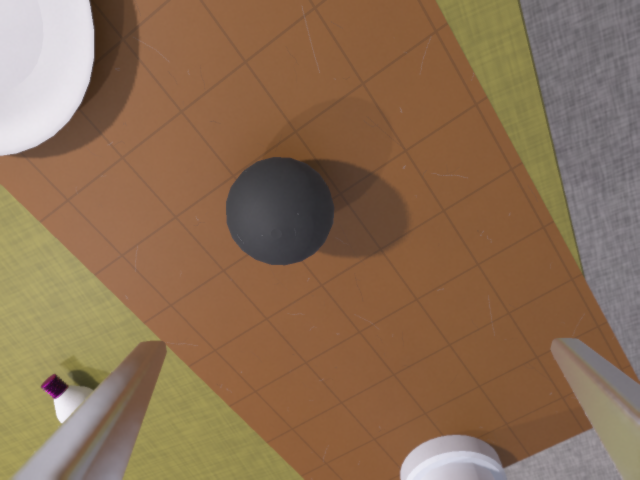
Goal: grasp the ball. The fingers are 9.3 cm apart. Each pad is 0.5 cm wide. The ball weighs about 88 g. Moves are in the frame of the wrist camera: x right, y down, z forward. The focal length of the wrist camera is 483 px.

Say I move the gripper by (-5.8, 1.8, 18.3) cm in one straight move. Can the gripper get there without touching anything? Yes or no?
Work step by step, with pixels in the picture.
Path of the gripper's tip: (359, 346) to (242, 310)
Height above the table: 21.2 cm to 5.4 cm
Nothing is in the way.
Answer: Yes

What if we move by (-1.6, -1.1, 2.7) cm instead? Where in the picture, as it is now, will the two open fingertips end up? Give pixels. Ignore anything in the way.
(141, 289) and (454, 287)

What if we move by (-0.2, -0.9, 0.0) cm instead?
(157, 310) and (542, 308)

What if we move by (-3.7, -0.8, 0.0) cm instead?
(12, 313) and (398, 310)

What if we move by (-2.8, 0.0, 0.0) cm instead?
(50, 347) and (435, 345)

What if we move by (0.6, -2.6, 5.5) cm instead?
(231, 240) and (492, 238)

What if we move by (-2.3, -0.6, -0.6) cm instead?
(58, 329) and (465, 326)
